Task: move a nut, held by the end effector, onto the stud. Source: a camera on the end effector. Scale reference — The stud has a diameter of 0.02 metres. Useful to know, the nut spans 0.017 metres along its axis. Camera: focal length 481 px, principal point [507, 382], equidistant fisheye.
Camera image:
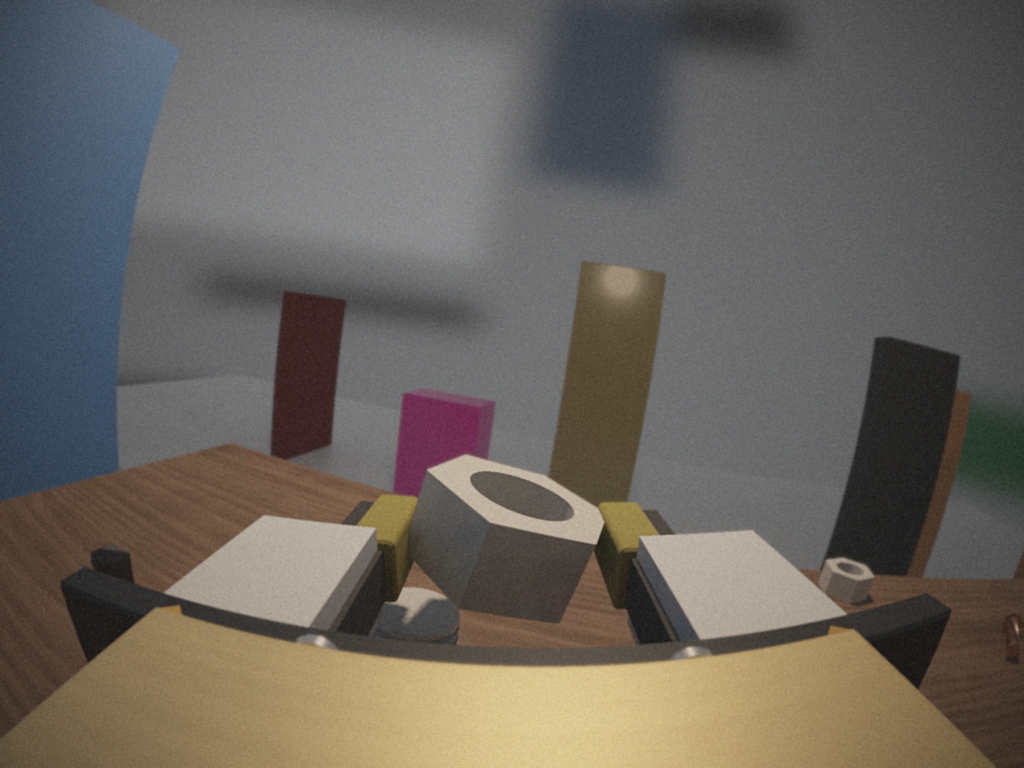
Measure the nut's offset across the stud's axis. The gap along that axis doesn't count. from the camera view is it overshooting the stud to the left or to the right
to the right
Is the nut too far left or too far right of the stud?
right
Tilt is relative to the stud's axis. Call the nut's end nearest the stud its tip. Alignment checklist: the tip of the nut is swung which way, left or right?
left
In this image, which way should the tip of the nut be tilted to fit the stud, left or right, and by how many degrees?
Right, 11 degrees
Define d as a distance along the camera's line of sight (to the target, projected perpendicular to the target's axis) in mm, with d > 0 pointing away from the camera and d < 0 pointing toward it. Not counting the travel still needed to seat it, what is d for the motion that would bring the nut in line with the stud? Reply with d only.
1.5
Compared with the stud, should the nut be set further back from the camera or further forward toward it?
Further back
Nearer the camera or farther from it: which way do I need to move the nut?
Farther from it.
